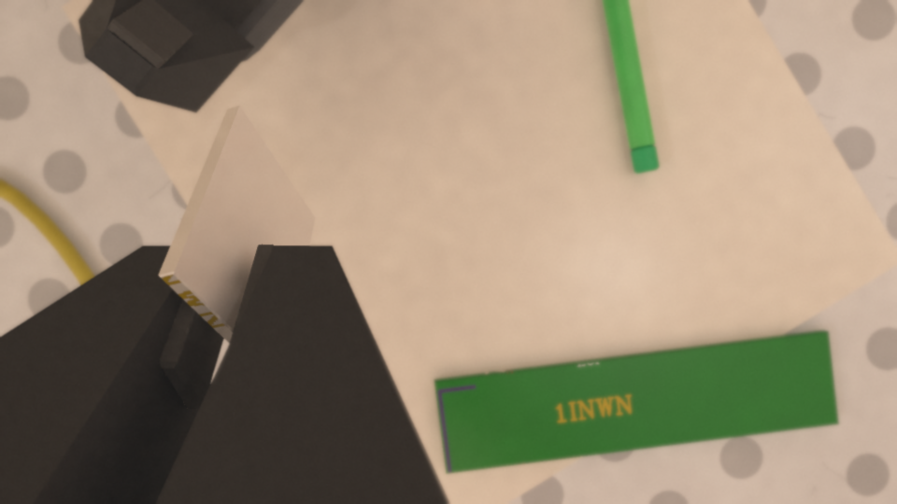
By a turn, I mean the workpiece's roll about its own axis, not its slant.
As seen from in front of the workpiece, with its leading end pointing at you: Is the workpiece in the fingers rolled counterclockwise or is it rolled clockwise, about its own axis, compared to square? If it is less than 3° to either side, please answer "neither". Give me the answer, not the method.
clockwise
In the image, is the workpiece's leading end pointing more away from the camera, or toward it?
away
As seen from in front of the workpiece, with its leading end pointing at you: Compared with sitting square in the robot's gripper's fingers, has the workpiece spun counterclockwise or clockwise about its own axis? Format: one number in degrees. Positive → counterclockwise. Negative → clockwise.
-18
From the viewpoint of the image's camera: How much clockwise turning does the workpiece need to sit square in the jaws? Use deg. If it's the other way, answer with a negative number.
+18
